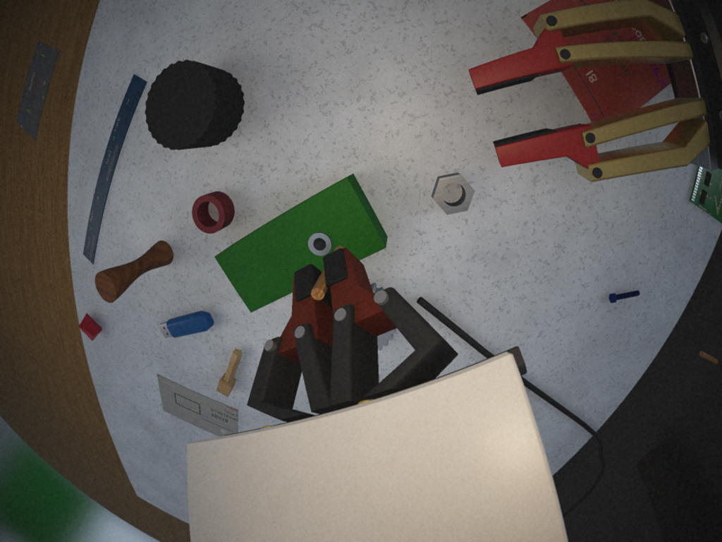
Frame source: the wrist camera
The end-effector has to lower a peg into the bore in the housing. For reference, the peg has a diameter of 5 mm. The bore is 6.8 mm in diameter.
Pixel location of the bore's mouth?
(319, 244)

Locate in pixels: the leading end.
(339, 250)

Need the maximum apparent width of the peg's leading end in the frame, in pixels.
10 px

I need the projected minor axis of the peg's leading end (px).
10 px

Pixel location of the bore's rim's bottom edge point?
(319, 250)

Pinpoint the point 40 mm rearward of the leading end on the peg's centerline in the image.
(319, 290)

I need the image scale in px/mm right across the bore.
1.9

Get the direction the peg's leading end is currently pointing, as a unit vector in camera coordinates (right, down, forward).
[0.13, -0.42, 0.90]

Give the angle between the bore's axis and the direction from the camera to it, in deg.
22°

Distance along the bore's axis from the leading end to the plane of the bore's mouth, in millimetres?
8.0 mm

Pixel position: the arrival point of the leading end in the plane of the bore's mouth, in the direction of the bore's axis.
(342, 245)

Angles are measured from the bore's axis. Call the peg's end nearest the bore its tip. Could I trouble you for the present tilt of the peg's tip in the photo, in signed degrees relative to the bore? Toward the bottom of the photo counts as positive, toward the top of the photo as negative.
-3°

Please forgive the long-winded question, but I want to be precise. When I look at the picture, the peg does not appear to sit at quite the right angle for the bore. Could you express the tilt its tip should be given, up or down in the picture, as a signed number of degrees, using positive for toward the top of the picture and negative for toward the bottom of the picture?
-3°

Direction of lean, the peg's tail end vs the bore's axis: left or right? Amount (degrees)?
Left, 1°
